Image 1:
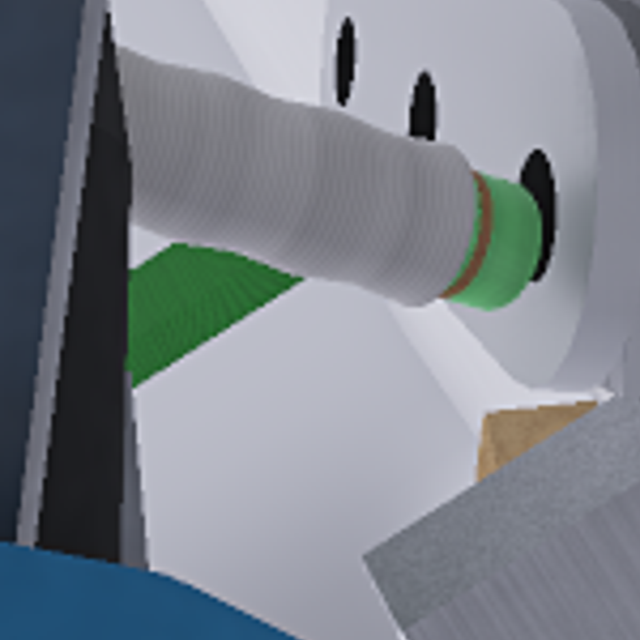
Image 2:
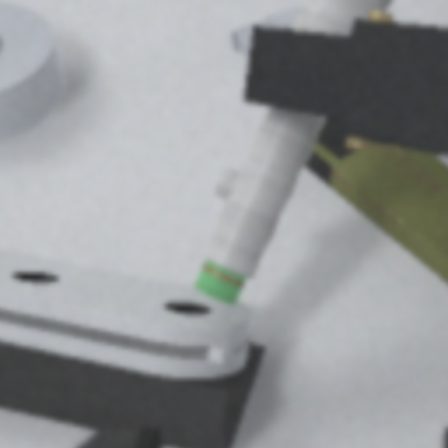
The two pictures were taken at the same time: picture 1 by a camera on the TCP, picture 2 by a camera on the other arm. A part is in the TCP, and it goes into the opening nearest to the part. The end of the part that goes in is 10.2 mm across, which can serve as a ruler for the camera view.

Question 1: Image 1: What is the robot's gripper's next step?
Swing the part's back end 10° toward the bottom of the picture and 17° to the far side, pivoting on its tip. Move the part 2.7 mm toward the top of the picture and 5.6 mm to the far side. Then slide it straight in.
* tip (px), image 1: (503, 247)
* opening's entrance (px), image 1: (534, 215)
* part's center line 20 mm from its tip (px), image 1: (281, 182)
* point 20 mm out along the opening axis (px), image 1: (291, 196)
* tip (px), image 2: (213, 296)
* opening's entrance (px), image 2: (187, 308)
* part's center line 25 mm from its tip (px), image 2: (261, 192)
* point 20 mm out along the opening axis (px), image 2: (198, 220)
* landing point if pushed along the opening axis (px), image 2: (211, 314)
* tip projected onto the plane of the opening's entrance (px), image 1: (556, 251)

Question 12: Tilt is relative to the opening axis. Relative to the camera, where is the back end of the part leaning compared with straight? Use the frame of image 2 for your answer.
Away from the camera

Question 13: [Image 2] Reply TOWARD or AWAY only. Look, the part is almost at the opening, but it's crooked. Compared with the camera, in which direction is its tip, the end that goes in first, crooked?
TOWARD
